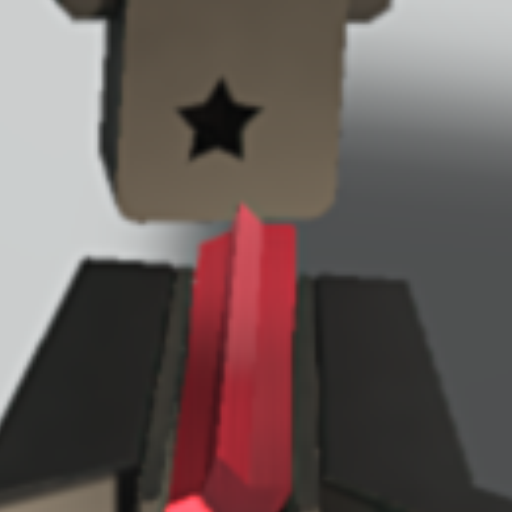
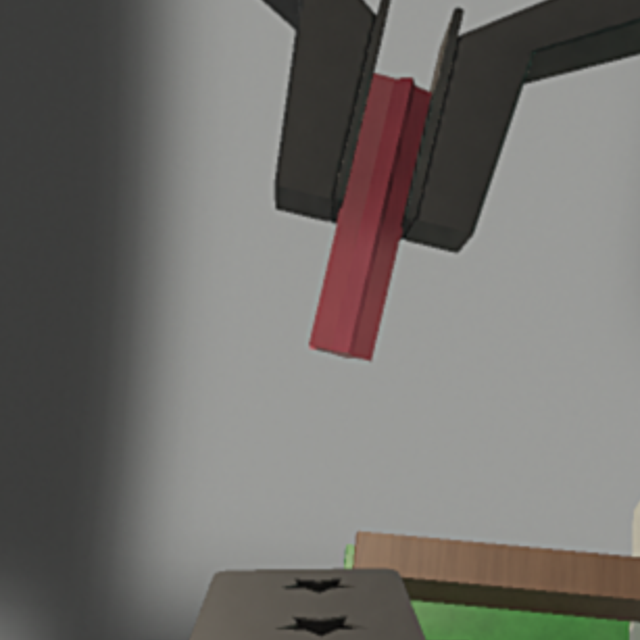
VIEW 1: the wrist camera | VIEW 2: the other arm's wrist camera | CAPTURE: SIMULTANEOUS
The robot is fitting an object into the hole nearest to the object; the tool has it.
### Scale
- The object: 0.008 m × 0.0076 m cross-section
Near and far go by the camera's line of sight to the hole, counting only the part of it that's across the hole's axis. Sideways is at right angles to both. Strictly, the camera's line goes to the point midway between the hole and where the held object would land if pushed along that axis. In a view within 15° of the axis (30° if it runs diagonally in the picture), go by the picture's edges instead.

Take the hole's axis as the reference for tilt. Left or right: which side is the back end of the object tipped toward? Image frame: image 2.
Right
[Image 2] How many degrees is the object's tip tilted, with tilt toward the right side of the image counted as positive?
-14°
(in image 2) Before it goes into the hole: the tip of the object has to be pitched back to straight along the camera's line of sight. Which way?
Away from the lens
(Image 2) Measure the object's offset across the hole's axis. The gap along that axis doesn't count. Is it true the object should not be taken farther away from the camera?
Yes
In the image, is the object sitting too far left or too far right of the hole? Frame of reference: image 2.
Right
